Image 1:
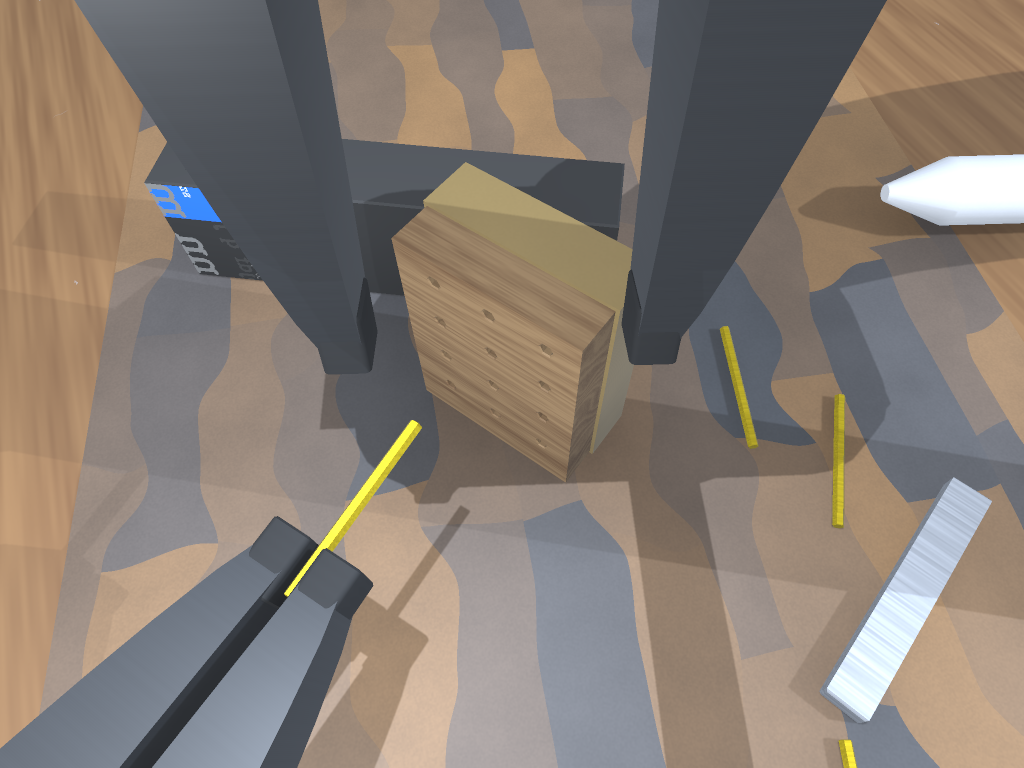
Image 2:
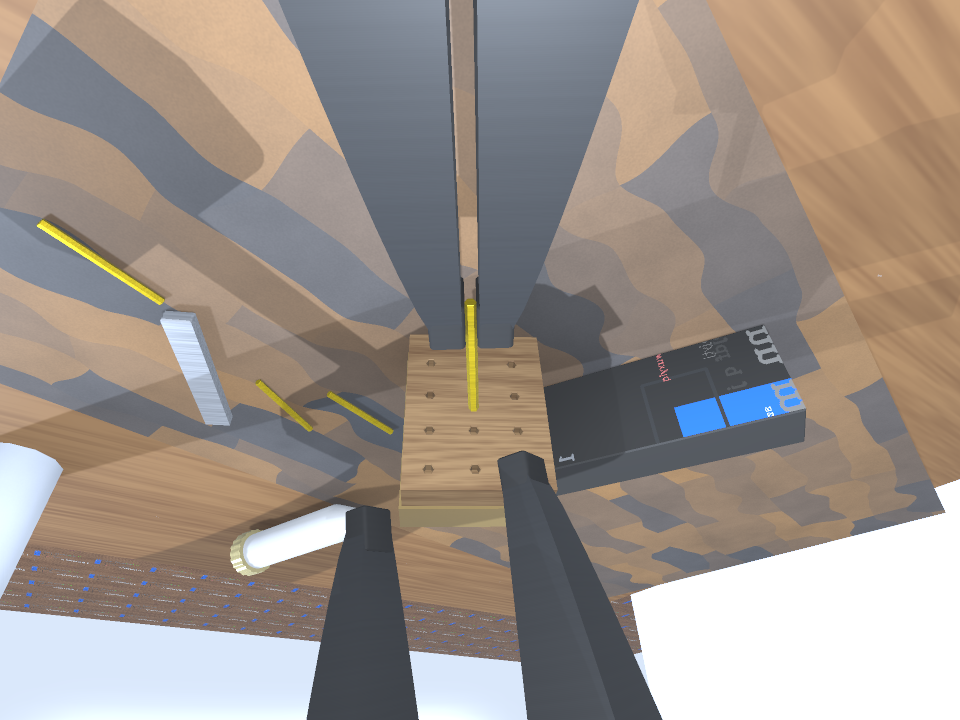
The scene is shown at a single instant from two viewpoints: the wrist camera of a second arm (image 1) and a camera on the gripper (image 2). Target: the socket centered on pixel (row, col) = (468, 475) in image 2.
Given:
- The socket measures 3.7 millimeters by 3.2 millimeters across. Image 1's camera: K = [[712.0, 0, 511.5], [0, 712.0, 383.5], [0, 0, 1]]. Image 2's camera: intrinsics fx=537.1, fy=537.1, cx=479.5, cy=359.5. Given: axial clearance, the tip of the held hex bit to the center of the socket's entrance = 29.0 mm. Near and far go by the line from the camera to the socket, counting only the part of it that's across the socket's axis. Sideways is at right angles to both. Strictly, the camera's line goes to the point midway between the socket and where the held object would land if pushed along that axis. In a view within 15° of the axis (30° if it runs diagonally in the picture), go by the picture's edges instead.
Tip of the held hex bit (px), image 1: (416, 423)
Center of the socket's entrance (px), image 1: (488, 316)
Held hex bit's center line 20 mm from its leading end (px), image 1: (361, 499)
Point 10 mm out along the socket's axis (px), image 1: (460, 345)
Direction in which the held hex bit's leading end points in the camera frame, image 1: [0.52, -0.77, 0.37]
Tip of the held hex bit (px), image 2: (473, 408)
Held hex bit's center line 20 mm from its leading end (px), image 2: (472, 364)
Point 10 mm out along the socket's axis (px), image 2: (477, 454)
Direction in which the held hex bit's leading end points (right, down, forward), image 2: [0.01, 0.68, 0.73]
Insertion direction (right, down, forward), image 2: [-0.08, 0.63, 0.77]
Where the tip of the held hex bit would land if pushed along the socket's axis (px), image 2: (467, 454)
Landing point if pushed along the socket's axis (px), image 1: (497, 334)
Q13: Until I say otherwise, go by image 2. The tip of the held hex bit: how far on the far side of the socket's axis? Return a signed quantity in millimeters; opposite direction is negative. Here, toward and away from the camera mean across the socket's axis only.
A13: 5
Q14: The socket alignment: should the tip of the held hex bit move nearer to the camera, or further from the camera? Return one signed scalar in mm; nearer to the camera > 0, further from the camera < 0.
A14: 5
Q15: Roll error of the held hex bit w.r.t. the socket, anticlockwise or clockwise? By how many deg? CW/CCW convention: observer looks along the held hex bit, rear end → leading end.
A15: Can't tell exactly from this view: probably between 15° clockwise and 13° anticlockwise. A closer look or another angle would help.
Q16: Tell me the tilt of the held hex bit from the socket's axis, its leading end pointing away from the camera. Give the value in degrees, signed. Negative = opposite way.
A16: -3
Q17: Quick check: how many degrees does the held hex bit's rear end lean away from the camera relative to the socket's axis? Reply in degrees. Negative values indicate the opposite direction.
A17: 3
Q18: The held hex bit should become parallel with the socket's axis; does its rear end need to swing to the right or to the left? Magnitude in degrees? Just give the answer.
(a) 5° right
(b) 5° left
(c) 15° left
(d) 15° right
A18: a
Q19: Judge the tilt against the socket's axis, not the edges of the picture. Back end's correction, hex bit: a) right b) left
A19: a
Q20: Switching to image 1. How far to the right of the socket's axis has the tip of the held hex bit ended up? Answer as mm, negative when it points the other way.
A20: 5
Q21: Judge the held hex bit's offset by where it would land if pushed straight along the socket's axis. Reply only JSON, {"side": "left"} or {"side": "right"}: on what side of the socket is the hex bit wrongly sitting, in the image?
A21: {"side": "right"}
